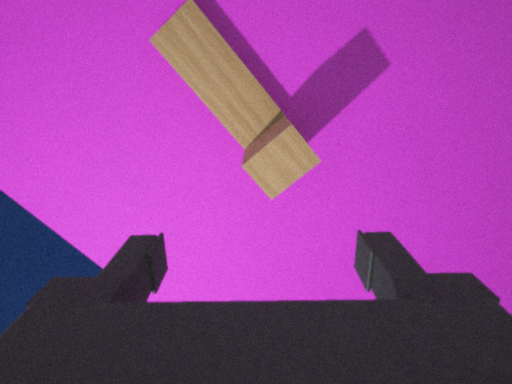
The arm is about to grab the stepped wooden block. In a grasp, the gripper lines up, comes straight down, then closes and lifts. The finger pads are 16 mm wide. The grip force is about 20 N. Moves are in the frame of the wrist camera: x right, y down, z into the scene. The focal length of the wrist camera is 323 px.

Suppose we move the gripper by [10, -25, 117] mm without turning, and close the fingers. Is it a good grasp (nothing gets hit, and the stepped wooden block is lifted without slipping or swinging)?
No.

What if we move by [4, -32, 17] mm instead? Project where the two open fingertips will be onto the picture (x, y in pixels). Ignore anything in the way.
[185, 172] and [351, 170]

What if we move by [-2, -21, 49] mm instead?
[187, 196] and [323, 194]

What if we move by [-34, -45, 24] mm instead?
[107, 145] and [266, 142]
